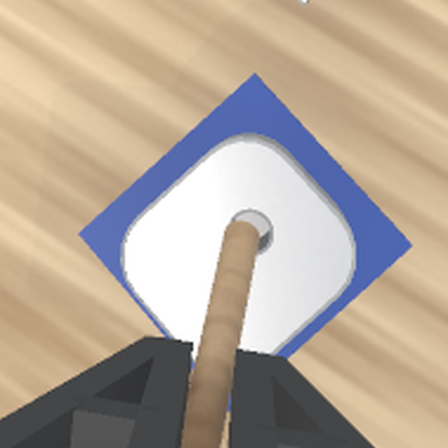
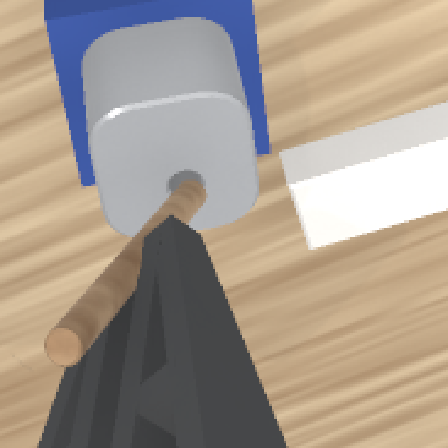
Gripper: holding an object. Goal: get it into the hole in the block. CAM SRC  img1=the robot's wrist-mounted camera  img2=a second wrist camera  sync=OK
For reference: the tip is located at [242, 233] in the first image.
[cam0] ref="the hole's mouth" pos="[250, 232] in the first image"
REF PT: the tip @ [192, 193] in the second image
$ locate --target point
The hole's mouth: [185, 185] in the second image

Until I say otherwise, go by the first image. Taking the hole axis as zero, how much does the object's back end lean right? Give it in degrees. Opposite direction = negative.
-7
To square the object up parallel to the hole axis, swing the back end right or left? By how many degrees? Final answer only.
7 degrees right
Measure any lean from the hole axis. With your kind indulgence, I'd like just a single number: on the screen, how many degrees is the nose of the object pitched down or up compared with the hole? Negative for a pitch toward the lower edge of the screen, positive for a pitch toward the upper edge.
+32°
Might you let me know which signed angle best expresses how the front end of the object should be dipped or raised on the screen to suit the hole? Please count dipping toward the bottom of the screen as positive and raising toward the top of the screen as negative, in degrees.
+32°
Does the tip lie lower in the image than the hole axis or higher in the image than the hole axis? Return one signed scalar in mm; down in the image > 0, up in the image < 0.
0
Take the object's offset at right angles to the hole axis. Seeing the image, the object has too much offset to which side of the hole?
The left
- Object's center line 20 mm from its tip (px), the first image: [217, 355]
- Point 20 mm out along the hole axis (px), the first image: [245, 252]
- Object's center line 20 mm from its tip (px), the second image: [149, 245]
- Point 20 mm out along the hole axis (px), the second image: [204, 295]
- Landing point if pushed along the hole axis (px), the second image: [190, 181]
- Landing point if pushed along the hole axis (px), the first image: [243, 231]
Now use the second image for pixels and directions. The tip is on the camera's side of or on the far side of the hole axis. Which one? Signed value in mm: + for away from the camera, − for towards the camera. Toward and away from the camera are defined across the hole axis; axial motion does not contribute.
-1
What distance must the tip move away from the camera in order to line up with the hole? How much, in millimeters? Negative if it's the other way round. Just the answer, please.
1
